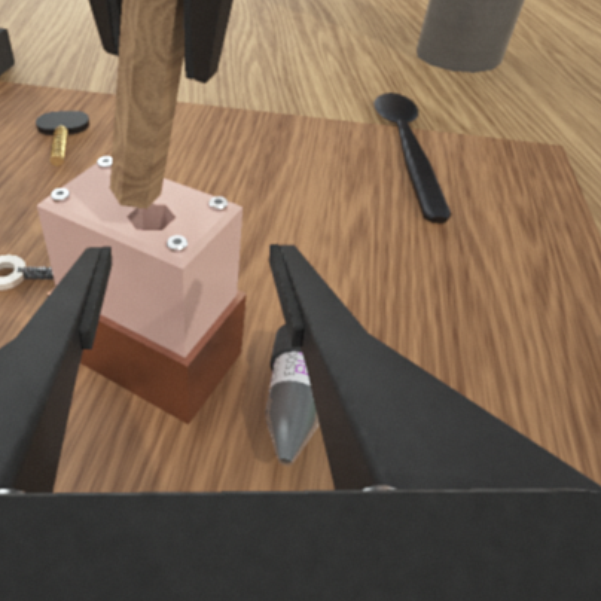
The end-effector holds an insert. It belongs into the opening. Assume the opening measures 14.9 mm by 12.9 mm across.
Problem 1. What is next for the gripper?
Swing the insert's top 9 degrees to the left and 9 degrees away from the viewer, pivoting on its tip. Roll it 3 degrees clockwise, as seen from its top. Shift the insert 4.1 mm to the right and 3.8 mm away from the viewer. Then slide it straight in.
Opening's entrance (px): (151, 216)
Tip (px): (135, 192)
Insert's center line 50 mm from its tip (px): (155, 17)
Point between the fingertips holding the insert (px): (158, 63)
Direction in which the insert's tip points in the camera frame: [-0.15, 0.63, 0.76]
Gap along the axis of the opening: 11.5 mm
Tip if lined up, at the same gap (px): (149, 184)
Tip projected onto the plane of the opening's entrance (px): (138, 225)
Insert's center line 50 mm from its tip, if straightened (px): (118, 1)
